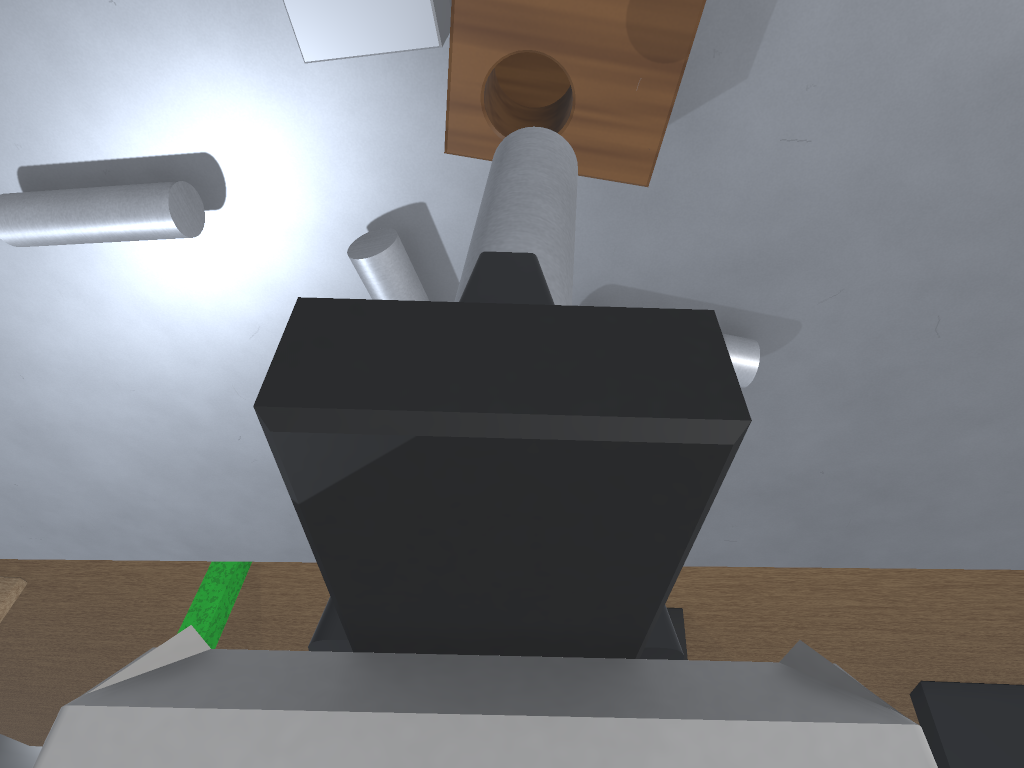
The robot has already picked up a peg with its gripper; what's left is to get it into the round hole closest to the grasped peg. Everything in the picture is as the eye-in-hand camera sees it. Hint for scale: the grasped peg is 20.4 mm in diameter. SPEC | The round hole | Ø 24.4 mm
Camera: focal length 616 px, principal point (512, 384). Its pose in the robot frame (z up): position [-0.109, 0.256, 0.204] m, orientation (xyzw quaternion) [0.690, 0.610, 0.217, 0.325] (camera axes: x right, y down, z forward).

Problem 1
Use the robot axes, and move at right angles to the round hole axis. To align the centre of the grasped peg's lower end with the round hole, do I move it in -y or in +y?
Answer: -y

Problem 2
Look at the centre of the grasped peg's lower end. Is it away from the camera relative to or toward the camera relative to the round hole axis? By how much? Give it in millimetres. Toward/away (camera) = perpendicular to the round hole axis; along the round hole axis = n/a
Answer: away, 2.0 mm

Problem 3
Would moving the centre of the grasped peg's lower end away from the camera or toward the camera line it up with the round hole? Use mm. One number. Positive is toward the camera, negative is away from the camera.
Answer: 2.0

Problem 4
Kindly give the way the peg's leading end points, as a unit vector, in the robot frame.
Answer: [0.02, 0.00, -1.00]

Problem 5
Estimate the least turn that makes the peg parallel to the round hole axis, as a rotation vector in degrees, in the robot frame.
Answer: [0, 1, 0]

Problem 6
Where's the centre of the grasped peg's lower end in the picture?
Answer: (534, 169)

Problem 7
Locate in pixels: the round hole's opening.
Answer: (527, 101)

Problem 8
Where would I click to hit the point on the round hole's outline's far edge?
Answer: (520, 144)

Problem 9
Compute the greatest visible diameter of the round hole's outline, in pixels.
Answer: 92 px

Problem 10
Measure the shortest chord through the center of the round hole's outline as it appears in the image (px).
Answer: 89 px

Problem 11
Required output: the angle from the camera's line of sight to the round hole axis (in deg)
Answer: 21 degrees

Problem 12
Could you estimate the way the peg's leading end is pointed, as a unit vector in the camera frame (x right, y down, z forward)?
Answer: [0.10, -0.70, 0.71]

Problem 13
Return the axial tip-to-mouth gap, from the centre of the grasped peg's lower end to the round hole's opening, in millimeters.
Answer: 33.6 mm

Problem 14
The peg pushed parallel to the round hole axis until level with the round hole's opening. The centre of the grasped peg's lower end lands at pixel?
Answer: (543, 112)
